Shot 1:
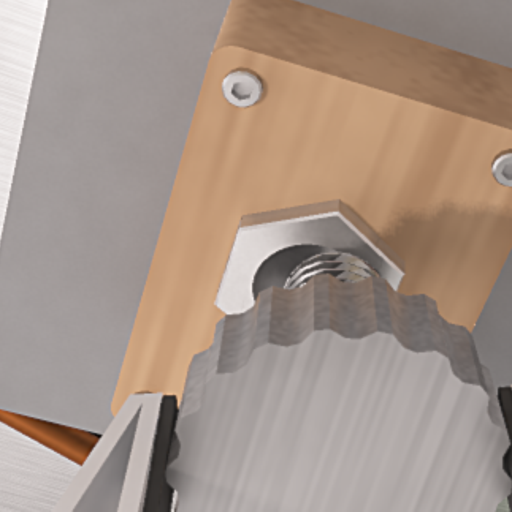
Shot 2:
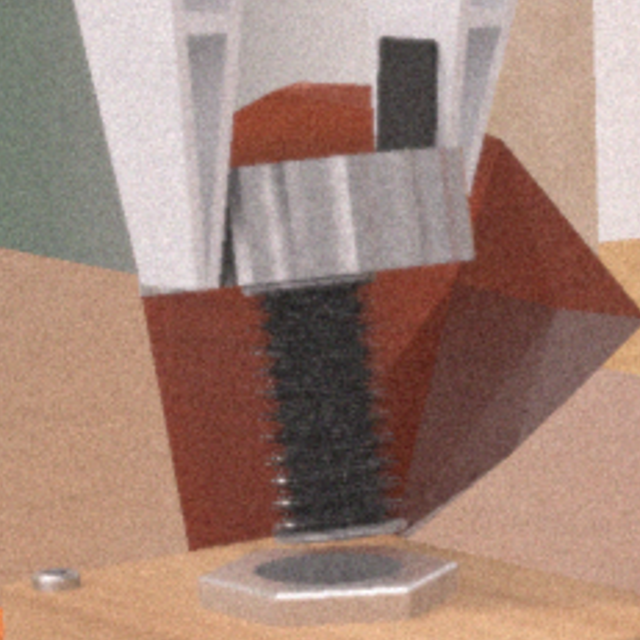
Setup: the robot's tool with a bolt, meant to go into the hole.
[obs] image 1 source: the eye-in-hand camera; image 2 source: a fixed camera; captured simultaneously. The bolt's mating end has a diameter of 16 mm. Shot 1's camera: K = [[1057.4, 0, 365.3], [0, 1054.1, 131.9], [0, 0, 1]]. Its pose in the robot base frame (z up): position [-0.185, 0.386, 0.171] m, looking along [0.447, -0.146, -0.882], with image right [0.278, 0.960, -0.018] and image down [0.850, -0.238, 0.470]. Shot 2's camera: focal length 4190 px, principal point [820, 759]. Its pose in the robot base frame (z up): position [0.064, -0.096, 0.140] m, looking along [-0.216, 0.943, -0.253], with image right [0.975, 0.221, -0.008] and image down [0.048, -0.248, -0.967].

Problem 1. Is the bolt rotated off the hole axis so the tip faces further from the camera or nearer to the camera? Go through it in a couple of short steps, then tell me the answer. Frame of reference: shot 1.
Tip at [334, 297]
30 mm back along its center line: [338, 415]
If it were straight, that would be at [323, 444]
The difference has a component of 28.3 px nearer to the camera
At about 6.09 px/mm, that's 28.3 / 6.09 = 4.6 mm
Its rear end leans asin(4.6 / 30) = 9° that way, so its tip points further from the camera
Answer: Further
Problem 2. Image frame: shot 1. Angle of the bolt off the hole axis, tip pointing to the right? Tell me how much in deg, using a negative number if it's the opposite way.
-3
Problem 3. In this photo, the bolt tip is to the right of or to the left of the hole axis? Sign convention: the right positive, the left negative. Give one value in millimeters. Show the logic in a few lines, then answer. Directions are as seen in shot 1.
Tip at [334, 297], hole at [308, 291]
Gap along the axis ≈ 2.9 mm
Pushed straight in, it lands at [335, 285]
Its miss has a component of 26.1 px to the right
Scale that way ≈ 6.62 px/mm
Offset = 26.1 / 6.62 = 3.9 mm
Answer: +3.9
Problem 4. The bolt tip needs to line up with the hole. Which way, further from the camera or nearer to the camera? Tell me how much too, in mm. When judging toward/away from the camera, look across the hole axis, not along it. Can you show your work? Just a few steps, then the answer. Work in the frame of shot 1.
Shot 1: tip at [334, 297], hole at [308, 291]
Shot 2: tip at [341, 536], hole at [328, 568]
Let g be the gap along the axis, d the offset away from shot 1's camera, and s the offset to the right in shot 1
s ≈ 3.9 mm
In shot 1 it looks 0.5 mm out along the axis: 0.6 g + 0.8 d - 0.02 s = 0.5
In shot 2 it looks 3.6 mm out along the axis: 0.98 g - 0.14 d + 0.16 s = 3.6
Solving: g = 2.8 mm, d = -1.4 mm
Answer: Further, 1.4 mm
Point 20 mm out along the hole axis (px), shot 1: [298, 380]
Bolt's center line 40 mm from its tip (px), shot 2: [297, 187]
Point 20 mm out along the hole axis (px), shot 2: [322, 395]
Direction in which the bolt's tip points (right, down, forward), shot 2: [0.11, 0.99, 0.13]
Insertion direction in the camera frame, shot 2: [0.01, 0.97, 0.25]
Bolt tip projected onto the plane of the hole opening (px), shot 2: [341, 561]
